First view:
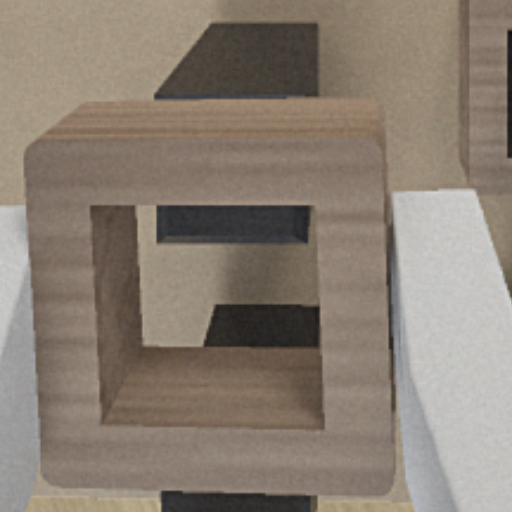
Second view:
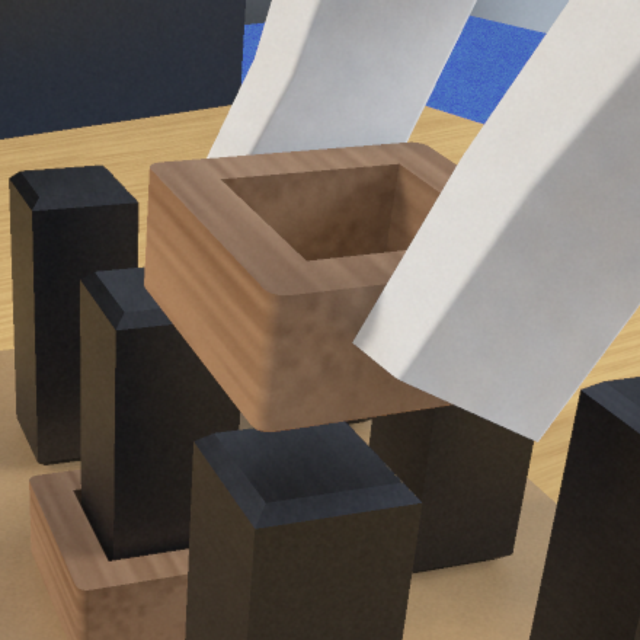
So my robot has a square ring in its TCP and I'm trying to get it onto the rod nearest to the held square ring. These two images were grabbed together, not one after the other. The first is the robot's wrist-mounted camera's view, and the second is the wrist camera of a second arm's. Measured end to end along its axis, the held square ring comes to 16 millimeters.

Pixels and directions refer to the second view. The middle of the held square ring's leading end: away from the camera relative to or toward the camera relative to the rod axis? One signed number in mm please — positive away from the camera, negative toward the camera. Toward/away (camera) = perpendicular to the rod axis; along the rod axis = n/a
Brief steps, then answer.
The second view: leading end at (339, 332), rod at (304, 457)
The first view: leading end at (234, 251), rod at (229, 174)
Let g be the gap along the axis, d the offset away from the second view's camera, and s the offset to the right in the second view
s ≈ 2.8 mm
In the second view it looks 15.4 mm out along the axis: 0.87 g + 0.49 d = 15.4
In the first view it looks 3.8 mm across the axis (right is positive): 0.99 d - 0.11 s = 3.8
Solving: g = 15.4 mm, d = 4.1 mm
So: 4.1
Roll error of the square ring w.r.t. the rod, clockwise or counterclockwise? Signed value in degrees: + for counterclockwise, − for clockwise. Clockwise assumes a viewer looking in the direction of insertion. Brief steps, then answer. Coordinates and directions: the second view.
Across its leading end, its midline runs from (192, 351) to (476, 315)
Matched to the rod, that would run from (190, 349) to (479, 317)
So it's rolled about 2° counterclockwise
So: 2
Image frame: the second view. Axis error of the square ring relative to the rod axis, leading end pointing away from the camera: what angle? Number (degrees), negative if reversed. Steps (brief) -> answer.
If it were straight, the square ring would be seen about 66° from end-on
It's seen about 63° from end-on
Its rear end leans 66 - 63 = 3° toward the camera, so its leading end points away from the camera
So: 3
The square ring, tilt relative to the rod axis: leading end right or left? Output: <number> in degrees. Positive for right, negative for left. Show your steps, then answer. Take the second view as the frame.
Leading end at (339, 332)
10 mm back along its center line: (350, 256)
If it were straight, that would be at (347, 254)
The difference has a component of 2.8 px right
At about 8.64 px/mm, that's 2.8 / 8.64 = 0.3 mm
Its rear end leans asin(0.3 / 10) = 2° that way, so its leading end points left
So: -2
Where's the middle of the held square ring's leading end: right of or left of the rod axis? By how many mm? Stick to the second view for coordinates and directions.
2.8 mm right
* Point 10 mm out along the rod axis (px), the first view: (219, 200)
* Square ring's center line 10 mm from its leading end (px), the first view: (218, 290)
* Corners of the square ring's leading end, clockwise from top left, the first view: (75, 100), (384, 96), (396, 405), (91, 399)
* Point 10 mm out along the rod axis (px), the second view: (311, 385)
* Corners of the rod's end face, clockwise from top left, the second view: (214, 433), (339, 416), (401, 482), (265, 503)
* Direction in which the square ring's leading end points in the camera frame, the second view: [-0.04, 0.85, 0.53]
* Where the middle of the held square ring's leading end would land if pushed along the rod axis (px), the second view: (328, 443)
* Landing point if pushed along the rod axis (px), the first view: (247, 204)
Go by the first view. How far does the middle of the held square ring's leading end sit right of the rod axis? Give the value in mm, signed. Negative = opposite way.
3.7
